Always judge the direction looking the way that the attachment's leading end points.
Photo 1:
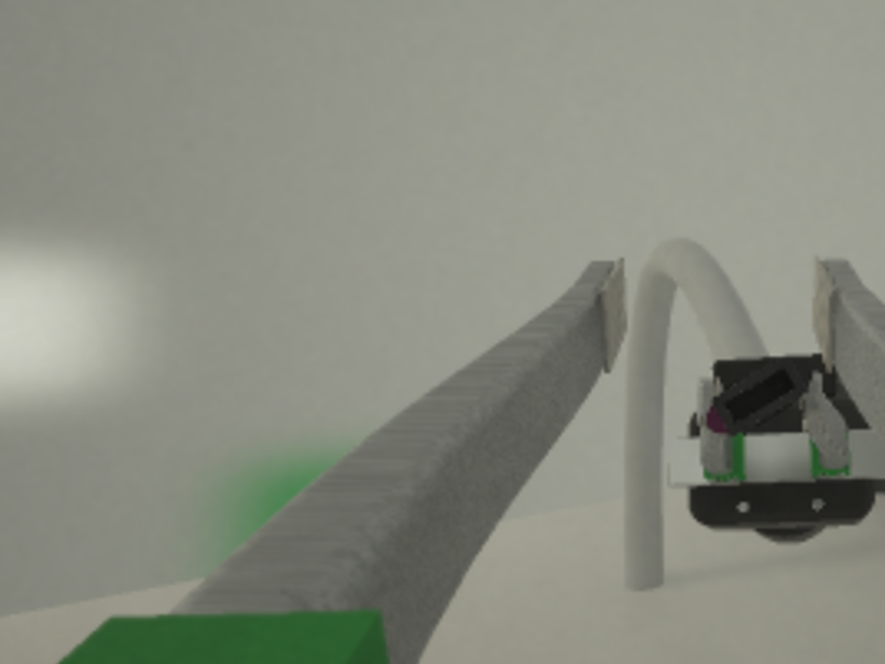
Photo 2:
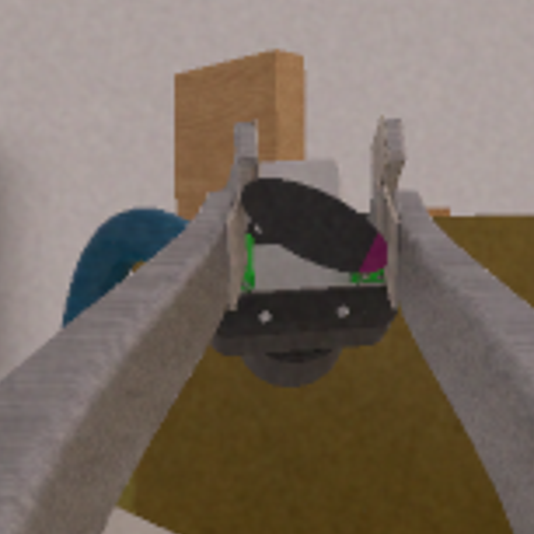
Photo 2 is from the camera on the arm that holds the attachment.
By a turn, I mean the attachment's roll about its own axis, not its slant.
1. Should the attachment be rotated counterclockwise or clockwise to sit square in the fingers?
Counterclockwise
